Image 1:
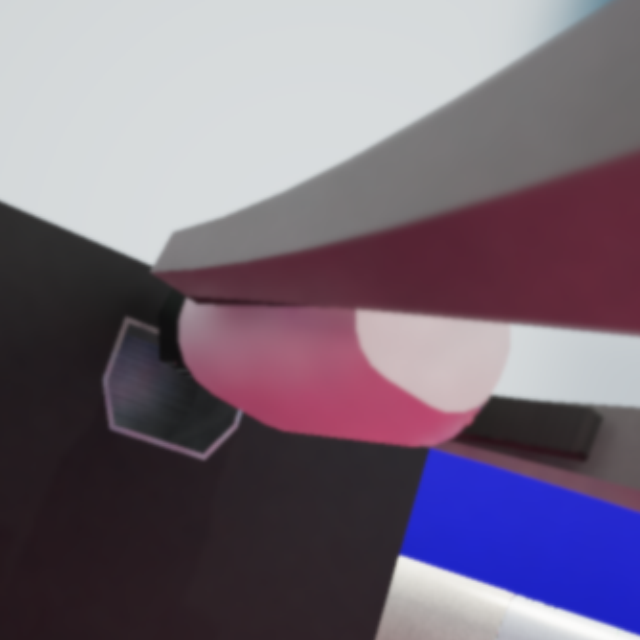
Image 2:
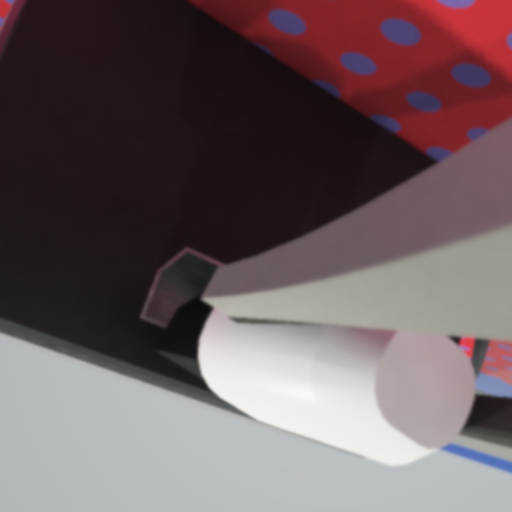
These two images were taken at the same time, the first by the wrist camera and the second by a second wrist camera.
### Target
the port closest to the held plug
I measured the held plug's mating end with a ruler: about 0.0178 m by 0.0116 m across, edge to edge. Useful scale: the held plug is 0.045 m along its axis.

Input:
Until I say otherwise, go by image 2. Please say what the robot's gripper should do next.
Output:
Tilt the held plug's back end 3.9 degrees up in the image and 5.0 degrees towards the camera, pivoting on its tip. Turn it 9.6 degrees counterclockwise, as seen from its back end. Move the held plug 6.7 mm up in the image and 2.1 mm away from the camera. Then slide it straight in.
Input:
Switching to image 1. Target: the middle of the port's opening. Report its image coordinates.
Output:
(176, 393)
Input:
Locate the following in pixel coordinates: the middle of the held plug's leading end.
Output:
(224, 342)
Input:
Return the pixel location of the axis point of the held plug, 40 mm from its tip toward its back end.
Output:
(403, 329)
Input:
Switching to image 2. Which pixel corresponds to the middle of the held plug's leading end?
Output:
(218, 344)
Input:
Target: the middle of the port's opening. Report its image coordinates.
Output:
(208, 301)
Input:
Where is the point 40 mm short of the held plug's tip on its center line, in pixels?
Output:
(396, 380)
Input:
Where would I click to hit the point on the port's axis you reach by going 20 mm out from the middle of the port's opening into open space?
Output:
(265, 298)
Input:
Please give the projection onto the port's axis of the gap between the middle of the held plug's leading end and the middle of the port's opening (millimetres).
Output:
8.9 mm
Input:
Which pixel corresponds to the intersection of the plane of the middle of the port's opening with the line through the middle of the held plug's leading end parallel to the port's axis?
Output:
(195, 342)
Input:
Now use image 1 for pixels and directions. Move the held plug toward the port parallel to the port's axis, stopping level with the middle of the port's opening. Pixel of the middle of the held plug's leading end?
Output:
(192, 339)
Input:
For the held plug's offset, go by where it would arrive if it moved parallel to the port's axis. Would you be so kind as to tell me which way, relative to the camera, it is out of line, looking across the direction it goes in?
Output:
Away from the camera
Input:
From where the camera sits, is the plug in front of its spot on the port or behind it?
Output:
behind
